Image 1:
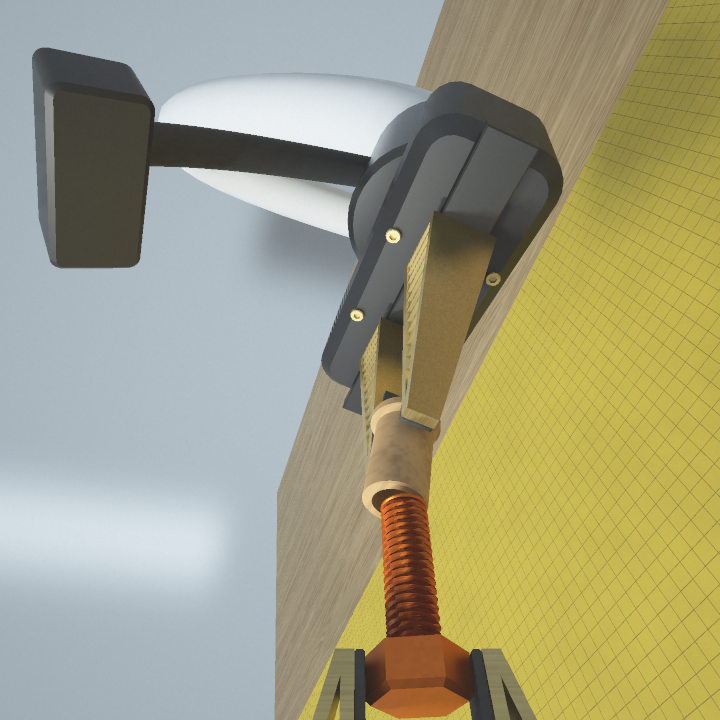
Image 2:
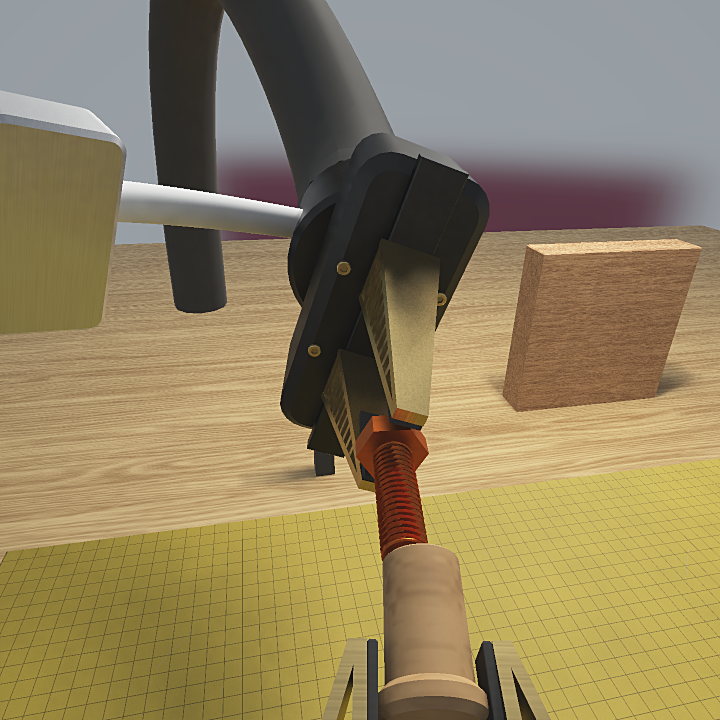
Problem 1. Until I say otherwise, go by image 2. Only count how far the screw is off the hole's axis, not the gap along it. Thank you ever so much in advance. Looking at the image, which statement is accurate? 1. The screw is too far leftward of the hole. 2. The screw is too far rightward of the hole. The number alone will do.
1
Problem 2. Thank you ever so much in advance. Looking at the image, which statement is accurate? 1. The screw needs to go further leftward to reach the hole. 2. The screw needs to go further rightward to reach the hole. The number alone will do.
2
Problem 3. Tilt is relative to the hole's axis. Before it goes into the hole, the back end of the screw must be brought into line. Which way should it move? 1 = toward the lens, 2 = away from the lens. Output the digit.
1
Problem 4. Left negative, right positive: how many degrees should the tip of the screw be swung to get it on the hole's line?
-4°
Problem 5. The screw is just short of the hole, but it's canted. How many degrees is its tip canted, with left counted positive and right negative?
-4°
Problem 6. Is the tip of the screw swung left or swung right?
It's swung right.
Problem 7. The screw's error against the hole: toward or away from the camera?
Away
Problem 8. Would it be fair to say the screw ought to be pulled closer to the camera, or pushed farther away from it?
pulled
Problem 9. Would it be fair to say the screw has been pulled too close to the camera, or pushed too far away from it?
pushed
